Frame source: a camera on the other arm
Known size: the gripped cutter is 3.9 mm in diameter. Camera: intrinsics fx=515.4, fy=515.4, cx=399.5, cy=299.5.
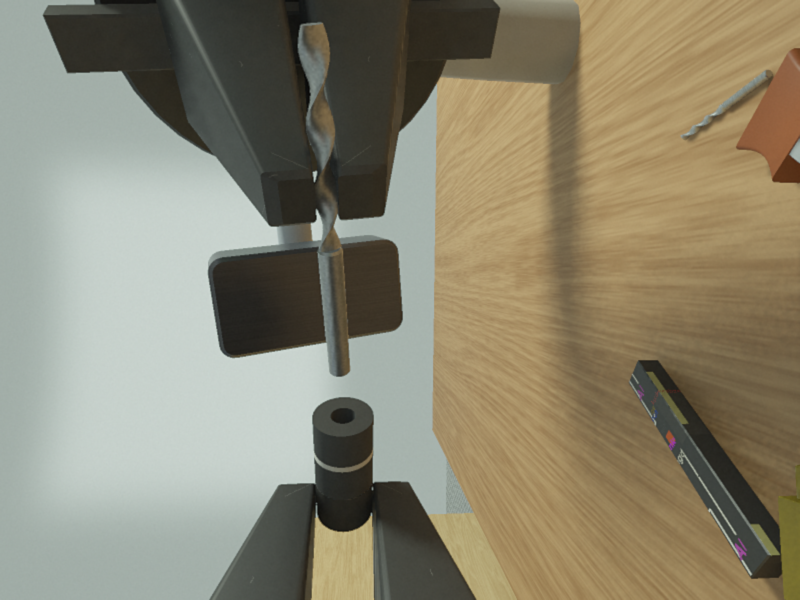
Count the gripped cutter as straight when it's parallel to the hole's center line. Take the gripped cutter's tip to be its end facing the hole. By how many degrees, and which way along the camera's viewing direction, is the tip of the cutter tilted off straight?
7.1° away from the camera
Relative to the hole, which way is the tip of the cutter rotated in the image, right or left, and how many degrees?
Right, 2.6 degrees
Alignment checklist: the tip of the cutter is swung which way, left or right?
right
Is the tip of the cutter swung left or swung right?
It's swung right.
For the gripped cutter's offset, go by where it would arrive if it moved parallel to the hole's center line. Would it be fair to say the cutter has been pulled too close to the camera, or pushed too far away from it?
pushed
